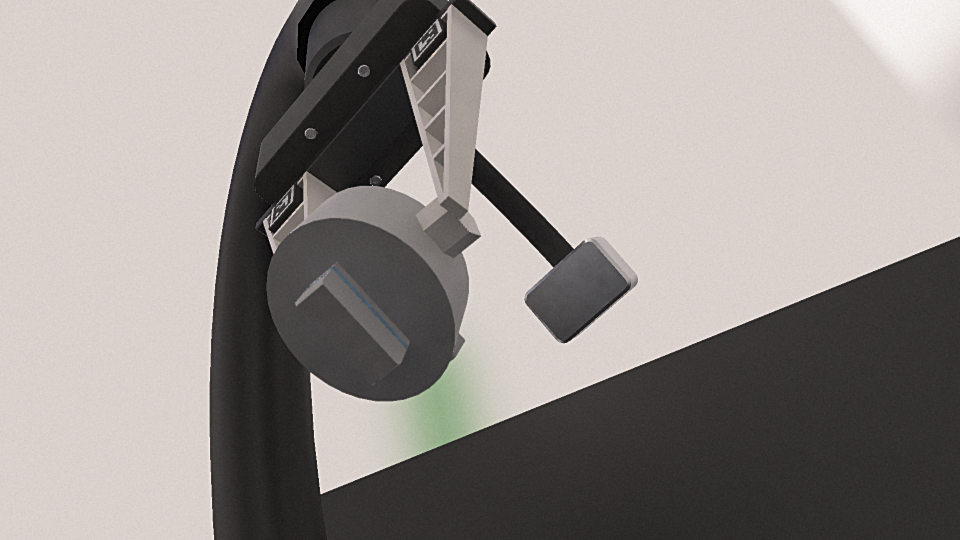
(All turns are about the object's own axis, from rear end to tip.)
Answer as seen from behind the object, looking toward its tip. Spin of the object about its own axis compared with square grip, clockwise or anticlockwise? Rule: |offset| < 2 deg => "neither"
anticlockwise
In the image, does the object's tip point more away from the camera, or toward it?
toward
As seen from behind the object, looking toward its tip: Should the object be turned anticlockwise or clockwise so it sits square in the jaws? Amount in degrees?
6 deg clockwise
